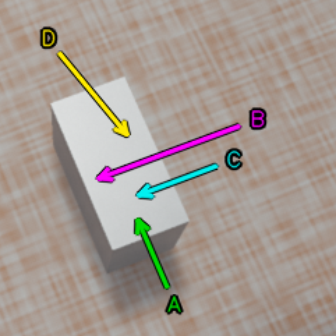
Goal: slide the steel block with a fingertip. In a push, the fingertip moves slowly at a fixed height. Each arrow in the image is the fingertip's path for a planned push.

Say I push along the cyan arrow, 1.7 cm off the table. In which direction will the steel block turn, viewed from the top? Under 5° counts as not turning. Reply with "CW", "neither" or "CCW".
CW
